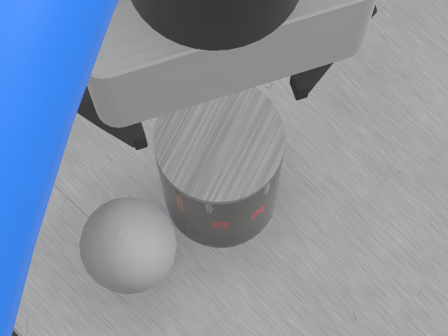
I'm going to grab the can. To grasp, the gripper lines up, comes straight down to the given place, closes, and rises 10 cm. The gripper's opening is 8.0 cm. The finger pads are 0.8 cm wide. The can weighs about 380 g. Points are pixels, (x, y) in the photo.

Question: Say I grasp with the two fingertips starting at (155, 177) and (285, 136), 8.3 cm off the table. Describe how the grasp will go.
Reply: It's held firmly, and lifts cleanly.
